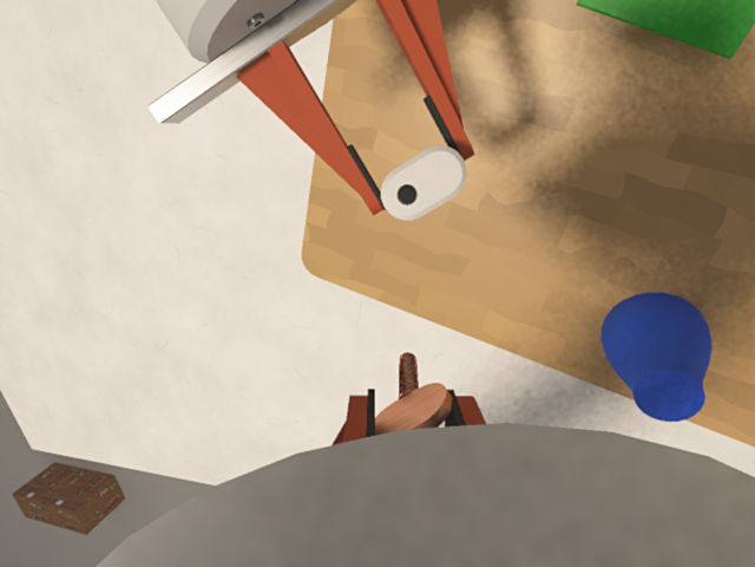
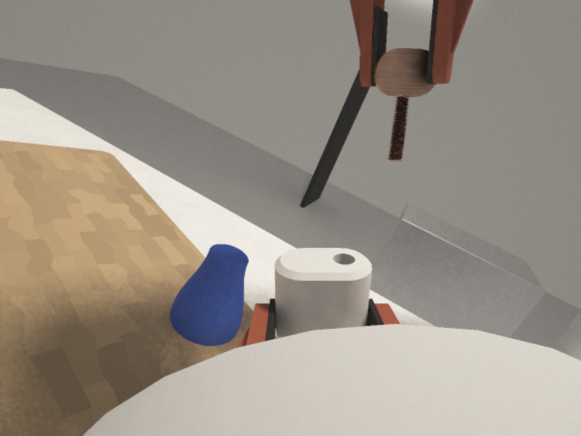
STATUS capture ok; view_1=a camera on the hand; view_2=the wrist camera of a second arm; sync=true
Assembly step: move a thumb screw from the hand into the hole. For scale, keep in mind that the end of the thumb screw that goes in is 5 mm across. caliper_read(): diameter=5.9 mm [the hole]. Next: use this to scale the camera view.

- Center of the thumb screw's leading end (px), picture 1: (407, 360)
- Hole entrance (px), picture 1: (407, 194)
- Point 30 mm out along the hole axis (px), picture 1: (406, 198)
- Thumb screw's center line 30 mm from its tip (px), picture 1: (409, 424)
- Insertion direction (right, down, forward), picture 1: [0.06, -0.21, 0.98]
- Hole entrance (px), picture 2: (344, 258)
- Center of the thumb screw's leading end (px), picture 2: (395, 160)
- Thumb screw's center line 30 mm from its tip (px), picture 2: (406, 64)
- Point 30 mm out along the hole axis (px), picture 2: (351, 146)
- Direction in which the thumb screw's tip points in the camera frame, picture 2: [-0.03, 0.94, 0.33]
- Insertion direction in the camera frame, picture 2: [0.00, 0.91, 0.40]
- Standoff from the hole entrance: 16.8 mm
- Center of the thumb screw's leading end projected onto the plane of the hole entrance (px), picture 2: (389, 206)
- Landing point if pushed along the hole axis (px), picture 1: (408, 339)
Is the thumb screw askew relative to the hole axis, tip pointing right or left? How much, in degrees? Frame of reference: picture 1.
Left, 1°
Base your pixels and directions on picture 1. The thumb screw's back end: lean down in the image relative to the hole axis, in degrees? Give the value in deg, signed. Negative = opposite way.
5
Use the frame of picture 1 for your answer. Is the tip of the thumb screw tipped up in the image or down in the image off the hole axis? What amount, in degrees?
Up, 5°
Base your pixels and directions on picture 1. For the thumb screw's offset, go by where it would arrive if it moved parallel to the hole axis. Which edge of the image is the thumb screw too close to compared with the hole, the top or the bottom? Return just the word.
bottom
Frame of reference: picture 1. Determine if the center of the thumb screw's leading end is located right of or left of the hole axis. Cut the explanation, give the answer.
Right
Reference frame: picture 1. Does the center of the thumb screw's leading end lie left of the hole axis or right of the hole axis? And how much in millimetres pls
Right, 0.8 mm
